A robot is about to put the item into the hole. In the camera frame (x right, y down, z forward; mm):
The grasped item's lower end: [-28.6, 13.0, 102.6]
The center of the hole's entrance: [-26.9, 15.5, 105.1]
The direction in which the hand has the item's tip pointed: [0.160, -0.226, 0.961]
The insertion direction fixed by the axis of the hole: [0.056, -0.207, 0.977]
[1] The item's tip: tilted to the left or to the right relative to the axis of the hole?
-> right
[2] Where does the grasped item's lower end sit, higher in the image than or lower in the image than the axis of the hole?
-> higher
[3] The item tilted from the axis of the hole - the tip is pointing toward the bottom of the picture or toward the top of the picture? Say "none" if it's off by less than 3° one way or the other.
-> none
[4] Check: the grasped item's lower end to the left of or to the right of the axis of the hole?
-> left
